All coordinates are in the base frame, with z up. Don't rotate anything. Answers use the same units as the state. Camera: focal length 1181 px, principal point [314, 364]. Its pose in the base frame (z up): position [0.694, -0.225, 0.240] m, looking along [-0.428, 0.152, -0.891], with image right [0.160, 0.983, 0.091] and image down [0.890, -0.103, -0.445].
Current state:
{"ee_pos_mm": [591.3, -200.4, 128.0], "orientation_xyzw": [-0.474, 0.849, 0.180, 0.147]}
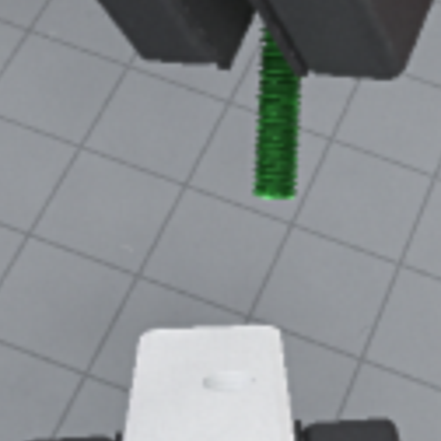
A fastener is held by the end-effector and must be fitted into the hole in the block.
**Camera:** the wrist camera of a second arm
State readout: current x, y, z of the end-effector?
[591.3, -200.4, 128.0]
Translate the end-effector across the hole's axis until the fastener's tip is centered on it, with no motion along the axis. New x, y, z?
[595.9, -208.2, 132.1]
